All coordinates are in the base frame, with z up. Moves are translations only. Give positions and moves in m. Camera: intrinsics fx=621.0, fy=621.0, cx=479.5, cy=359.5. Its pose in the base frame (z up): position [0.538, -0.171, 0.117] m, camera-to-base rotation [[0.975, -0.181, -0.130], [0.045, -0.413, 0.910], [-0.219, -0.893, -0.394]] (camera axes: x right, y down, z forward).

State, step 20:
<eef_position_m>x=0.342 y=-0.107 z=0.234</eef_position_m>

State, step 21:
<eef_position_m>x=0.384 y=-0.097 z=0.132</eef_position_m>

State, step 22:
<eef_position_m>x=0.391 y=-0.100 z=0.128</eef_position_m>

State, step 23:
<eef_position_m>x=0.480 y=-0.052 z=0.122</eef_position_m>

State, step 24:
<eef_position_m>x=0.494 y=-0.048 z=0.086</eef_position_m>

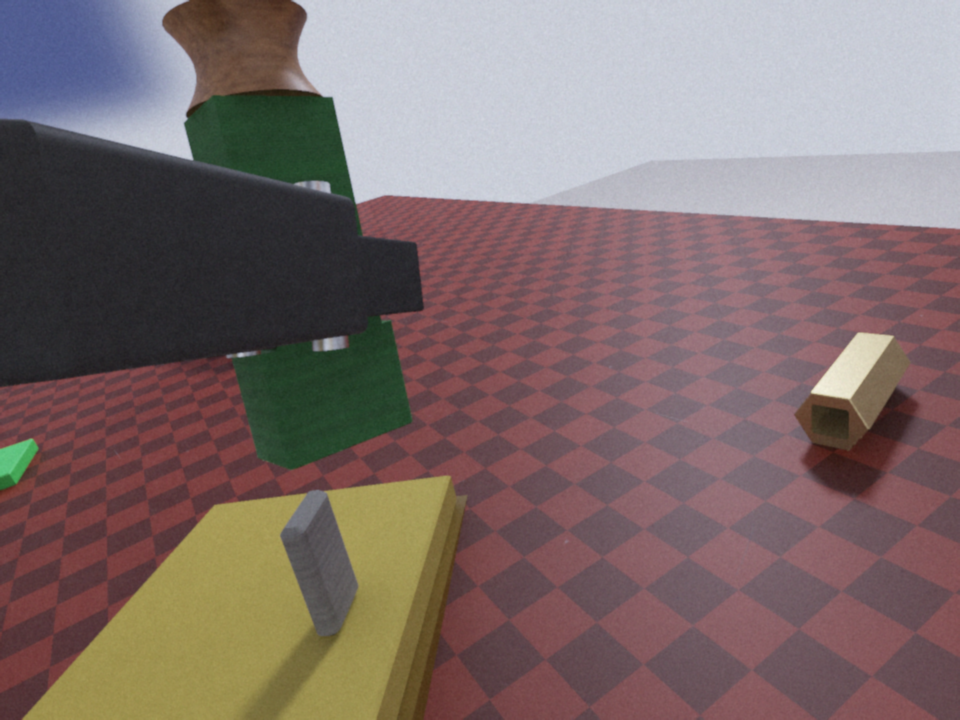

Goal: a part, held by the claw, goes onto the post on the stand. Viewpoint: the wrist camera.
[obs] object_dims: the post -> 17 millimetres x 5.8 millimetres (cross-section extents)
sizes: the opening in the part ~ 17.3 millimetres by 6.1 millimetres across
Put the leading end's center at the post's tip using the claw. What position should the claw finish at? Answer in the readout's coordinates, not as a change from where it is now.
x=0.481 y=-0.047 z=0.070

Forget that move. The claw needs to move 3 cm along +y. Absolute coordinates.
x=0.494 y=-0.018 z=0.086
